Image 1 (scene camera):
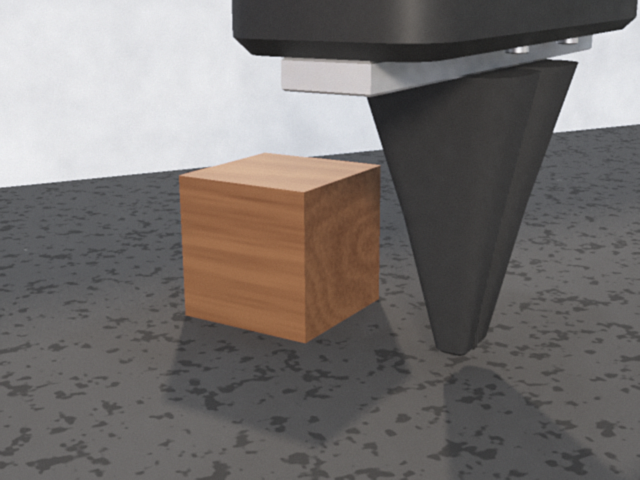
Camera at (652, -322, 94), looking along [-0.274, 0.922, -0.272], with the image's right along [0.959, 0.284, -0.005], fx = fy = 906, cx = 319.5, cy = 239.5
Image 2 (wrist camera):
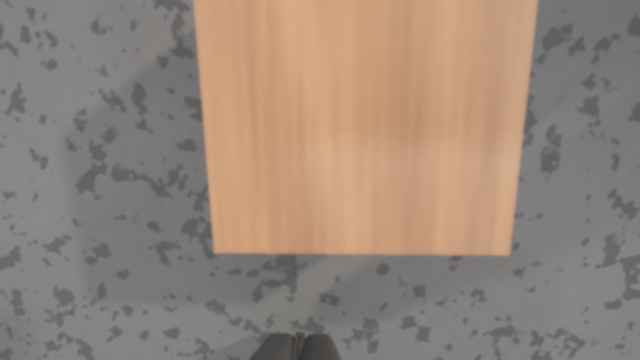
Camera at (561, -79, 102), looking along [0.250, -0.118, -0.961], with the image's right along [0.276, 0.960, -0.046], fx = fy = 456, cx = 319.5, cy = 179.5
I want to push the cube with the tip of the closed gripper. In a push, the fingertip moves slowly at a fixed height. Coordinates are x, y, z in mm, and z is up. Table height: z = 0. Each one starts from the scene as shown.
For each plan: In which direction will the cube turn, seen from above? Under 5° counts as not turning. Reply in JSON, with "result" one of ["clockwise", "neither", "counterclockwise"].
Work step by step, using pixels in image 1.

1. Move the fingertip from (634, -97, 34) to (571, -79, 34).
Center of mass: (283, 240)
Path: (506, 229) to (289, 198)
The line of the push goes through the center of mass.
That leaves almost no lever to turn it.
Answer: {"result": "neither"}

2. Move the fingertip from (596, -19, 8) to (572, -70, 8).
Center of mass: (283, 240)
Path: (413, 237) to (304, 274)
The line of the push goes through the center of mass.
That leaves almost no lever to turn it.
Answer: {"result": "neither"}

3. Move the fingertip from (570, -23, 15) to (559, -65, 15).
Center of mass: (283, 240)
Path: (339, 216) to (267, 246)
Looking along the push, its line passes 13 mm right of the center of mass.
Pushing on the right turns it counterclockwise.
Answer: {"result": "counterclockwise"}
